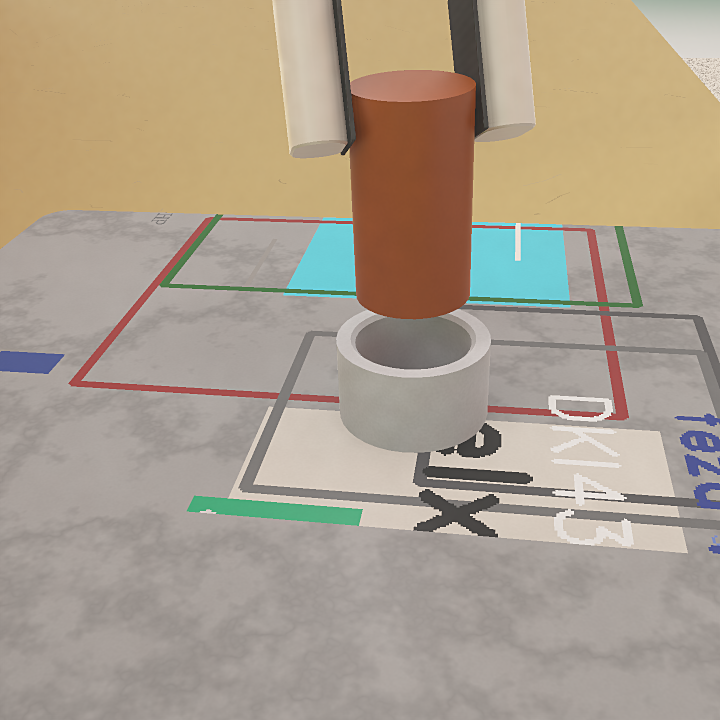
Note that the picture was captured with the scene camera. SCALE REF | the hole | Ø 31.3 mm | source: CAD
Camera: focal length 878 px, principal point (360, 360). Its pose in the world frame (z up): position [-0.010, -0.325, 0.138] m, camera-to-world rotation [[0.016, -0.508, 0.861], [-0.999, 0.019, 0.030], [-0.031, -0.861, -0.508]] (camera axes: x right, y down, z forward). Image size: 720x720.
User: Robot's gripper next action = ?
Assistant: It's lined up and straight, so guide it straight in.

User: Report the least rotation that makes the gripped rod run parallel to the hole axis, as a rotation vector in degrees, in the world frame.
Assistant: [0, 0, 0]

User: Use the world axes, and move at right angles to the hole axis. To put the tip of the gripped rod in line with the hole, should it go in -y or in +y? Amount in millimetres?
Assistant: 0 mm

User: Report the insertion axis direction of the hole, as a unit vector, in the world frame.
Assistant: [0.00, 0.00, -1.00]

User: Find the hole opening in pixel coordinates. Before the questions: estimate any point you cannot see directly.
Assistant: (413, 337)

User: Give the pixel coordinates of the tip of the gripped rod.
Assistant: (412, 292)

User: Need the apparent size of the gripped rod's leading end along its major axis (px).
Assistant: 114 px

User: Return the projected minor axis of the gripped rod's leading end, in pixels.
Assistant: 51 px

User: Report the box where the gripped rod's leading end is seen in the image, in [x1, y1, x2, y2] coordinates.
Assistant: [356, 268, 469, 319]

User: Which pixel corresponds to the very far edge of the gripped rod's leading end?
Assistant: (412, 268)

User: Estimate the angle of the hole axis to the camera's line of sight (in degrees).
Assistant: 60.9°

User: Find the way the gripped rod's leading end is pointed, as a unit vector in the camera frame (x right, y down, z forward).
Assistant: [0.04, 0.86, 0.51]

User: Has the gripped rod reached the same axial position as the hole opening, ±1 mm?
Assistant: No

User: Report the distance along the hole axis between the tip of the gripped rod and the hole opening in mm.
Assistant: 13 mm

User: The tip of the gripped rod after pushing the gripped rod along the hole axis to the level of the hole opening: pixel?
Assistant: (412, 336)
